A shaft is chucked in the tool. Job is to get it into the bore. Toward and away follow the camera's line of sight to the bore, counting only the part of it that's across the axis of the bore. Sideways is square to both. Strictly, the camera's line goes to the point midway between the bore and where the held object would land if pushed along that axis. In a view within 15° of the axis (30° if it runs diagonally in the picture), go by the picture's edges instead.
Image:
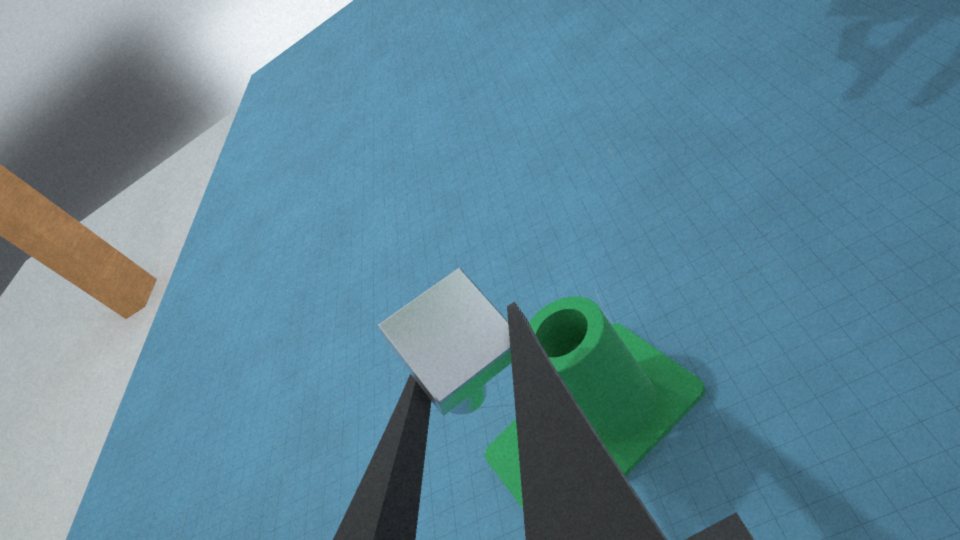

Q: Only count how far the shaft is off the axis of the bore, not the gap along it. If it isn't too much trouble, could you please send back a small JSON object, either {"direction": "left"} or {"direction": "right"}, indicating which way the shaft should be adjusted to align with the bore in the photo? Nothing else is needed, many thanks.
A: {"direction": "right"}
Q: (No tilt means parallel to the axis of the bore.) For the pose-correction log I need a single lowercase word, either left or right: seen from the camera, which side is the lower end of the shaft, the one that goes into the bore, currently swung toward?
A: left
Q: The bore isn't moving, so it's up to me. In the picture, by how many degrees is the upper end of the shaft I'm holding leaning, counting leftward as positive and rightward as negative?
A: -14°
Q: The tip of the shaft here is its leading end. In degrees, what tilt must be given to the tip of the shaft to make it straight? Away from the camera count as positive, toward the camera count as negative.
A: -32°
